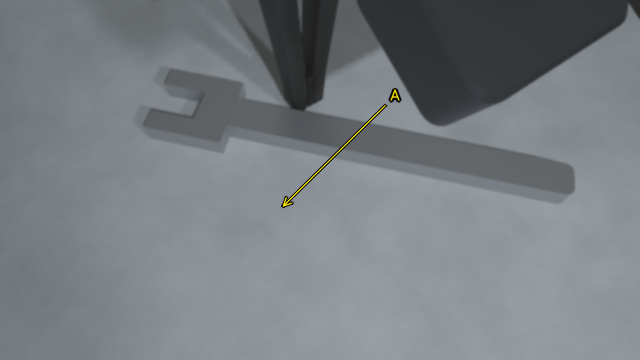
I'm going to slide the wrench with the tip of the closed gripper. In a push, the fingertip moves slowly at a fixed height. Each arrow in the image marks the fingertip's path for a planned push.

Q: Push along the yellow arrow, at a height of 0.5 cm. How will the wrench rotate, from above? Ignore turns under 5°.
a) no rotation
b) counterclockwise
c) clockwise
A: c
